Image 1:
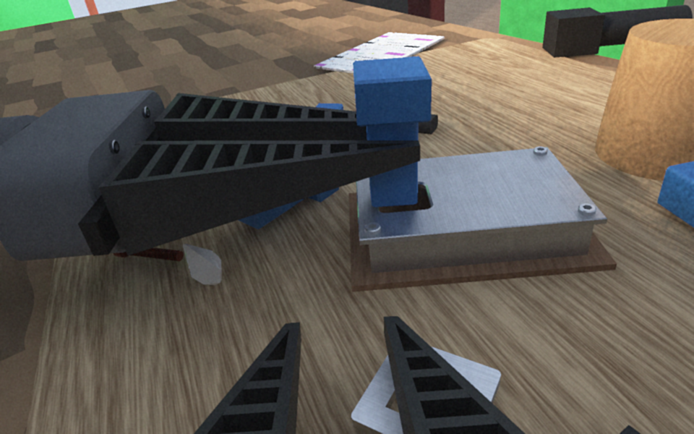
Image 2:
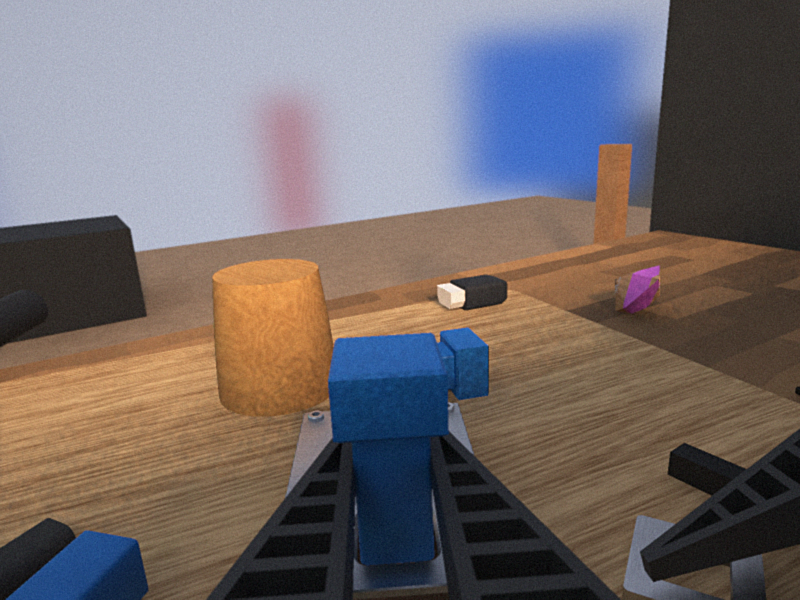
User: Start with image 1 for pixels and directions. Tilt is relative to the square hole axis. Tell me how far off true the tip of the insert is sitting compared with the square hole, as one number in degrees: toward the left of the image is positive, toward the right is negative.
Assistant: 1.5°
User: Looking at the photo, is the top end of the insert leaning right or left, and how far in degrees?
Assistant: Right, 1.5°
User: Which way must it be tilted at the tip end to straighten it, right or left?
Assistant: right
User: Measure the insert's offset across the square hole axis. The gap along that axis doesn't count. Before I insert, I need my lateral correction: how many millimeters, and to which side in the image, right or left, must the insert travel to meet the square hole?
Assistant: 4.3 mm, right
